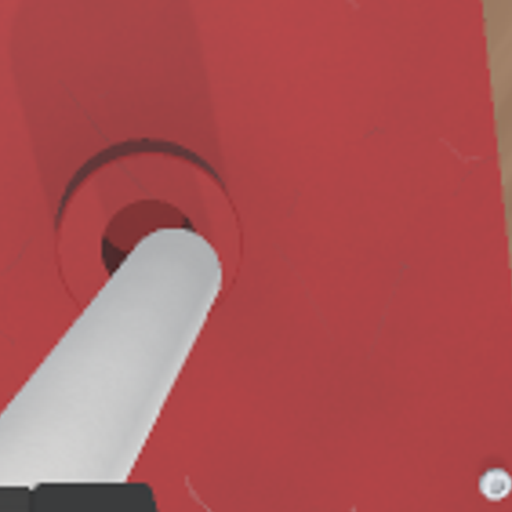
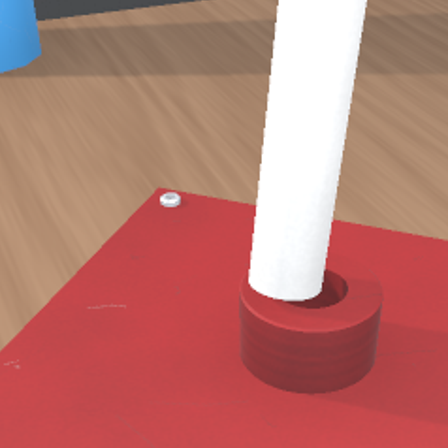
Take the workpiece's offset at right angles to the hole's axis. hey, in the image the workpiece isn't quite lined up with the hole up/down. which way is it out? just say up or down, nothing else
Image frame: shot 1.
down
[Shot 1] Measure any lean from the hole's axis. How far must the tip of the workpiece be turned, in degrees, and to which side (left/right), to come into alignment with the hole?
10.5 degrees, left
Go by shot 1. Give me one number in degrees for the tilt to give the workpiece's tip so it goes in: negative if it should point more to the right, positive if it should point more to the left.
+10.5°
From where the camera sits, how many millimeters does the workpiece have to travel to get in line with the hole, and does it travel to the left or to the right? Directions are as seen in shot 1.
3.1 mm, to the left
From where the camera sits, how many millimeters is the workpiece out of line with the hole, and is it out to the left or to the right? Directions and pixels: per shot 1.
3.1 mm, to the right
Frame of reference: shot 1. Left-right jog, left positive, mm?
3.1 mm
